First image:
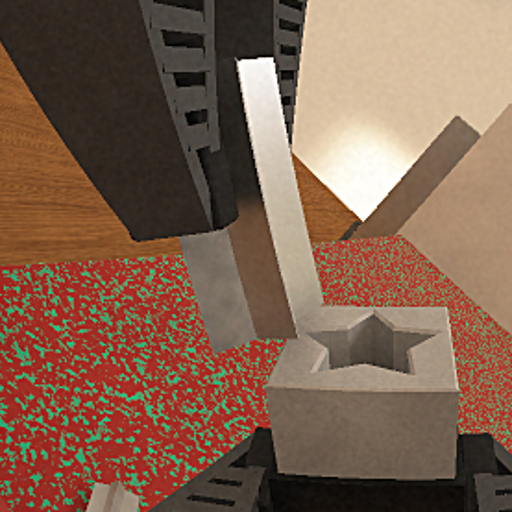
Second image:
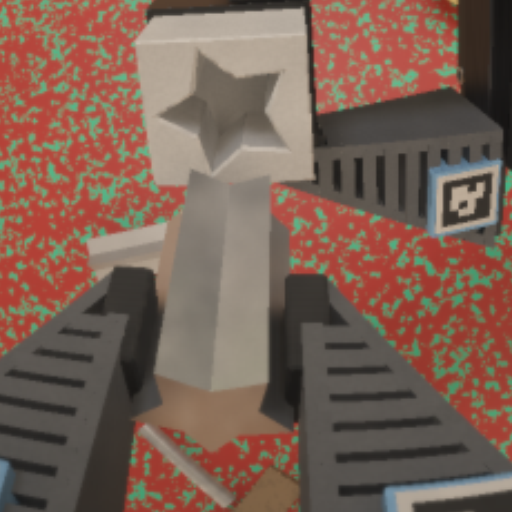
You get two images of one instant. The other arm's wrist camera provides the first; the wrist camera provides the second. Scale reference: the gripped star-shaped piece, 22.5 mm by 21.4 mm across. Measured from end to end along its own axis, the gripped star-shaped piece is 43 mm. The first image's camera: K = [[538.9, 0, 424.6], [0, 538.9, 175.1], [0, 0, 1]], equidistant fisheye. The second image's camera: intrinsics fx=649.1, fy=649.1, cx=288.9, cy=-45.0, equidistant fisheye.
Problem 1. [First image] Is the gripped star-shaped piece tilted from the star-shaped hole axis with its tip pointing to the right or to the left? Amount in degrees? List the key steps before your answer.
Tip at [261, 322]
10 mm back along its center line: [246, 268]
If it were straight, that would be at [256, 268]
The difference has a component of 10.1 px to the left
At about 5.9 px/mm, that's 10.1 / 5.9 = 1.7 mm
Its back end leans asin(1.7 / 10) = 10° that way, so its tip points to the right
Answer: 10° right
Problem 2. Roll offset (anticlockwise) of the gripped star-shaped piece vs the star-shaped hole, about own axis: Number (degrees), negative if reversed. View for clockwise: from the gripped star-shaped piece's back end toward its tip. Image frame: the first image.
10
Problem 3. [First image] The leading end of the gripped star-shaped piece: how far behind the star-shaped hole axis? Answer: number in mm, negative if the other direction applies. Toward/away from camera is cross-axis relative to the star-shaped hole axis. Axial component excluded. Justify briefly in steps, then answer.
The first image: tip at [261, 322], star-shaped hole at [368, 341]
The second image: tip at [229, 212], star-shaped hole at [226, 115]
Let g be the gap along the axis, d the offset away from the first image's camera, and s the offset to the right in the first image
s ≈ -17.9 mm
In the first image it looks 3.3 mm out along the axis: 0.88 g + 0.47 d + 0.05 s = 3.3
In the second image it looks 4.1 mm across the axis (right is positive): -0.88 d - 0.47 s = 4.1
Solving: g = 2.1 mm, d = 4.9 mm
Answer: 4.9
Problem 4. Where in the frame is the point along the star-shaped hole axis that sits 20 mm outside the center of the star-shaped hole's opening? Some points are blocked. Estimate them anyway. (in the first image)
[365, 226]
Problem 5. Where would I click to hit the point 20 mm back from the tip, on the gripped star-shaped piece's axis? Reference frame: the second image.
[221, 293]
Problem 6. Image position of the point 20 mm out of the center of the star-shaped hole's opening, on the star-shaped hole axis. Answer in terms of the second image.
[215, 168]
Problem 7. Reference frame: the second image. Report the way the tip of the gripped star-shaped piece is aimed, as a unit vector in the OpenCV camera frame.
[-0.01, -0.33, 0.95]
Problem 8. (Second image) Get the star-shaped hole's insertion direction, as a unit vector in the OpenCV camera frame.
[-0.01, -0.16, 0.99]
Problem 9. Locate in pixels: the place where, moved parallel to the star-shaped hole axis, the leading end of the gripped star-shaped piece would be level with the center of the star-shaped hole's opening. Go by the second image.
[229, 205]
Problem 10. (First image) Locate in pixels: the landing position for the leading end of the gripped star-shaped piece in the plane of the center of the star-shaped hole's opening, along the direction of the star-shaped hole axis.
[262, 334]
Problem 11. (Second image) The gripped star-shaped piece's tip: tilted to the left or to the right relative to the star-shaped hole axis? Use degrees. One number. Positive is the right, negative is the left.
-2
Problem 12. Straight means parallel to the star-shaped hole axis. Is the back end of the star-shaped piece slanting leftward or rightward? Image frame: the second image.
It slants rightward.
